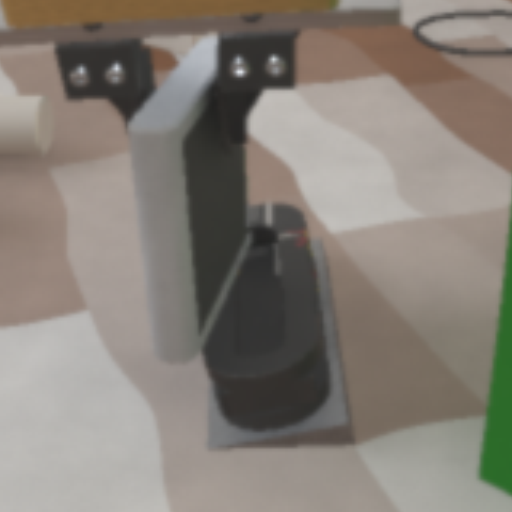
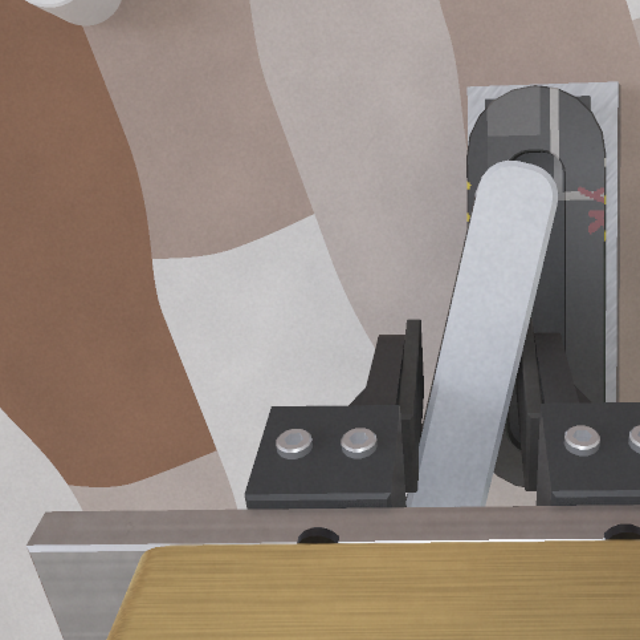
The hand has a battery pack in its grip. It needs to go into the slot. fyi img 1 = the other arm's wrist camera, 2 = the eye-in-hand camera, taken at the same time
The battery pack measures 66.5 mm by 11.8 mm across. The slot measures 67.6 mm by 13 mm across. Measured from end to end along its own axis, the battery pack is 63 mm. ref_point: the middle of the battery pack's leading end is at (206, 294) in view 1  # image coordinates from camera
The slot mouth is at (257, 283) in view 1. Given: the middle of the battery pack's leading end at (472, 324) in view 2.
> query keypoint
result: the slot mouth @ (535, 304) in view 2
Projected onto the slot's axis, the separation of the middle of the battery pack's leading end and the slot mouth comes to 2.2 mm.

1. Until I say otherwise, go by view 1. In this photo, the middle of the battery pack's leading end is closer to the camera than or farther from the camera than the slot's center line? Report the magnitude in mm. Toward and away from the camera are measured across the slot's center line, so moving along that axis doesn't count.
Closer, 2 mm

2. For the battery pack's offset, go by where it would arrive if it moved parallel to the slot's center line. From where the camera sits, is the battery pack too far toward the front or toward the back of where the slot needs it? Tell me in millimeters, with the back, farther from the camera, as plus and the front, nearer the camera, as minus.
-2 mm

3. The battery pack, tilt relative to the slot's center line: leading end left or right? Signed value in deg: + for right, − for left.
-10

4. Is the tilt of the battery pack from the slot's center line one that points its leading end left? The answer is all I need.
Yes

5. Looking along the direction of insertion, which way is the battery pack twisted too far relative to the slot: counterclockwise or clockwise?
clockwise

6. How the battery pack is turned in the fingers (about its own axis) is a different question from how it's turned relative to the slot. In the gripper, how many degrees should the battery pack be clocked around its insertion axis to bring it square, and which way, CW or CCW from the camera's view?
14° CCW

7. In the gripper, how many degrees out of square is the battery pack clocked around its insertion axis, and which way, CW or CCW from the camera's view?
14° CW
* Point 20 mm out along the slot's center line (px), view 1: (241, 221)
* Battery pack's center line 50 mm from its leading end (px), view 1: (192, 125)
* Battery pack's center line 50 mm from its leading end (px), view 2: (473, 366)
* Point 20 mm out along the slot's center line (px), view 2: (526, 316)
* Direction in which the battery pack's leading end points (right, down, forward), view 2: [0.00, -0.09, 1.00]
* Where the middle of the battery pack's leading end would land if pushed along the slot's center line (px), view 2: (473, 323)
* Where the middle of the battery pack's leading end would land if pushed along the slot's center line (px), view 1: (208, 301)

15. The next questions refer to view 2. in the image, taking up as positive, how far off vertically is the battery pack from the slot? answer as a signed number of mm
-4 mm

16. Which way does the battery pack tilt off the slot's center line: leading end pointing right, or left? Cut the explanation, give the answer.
Left
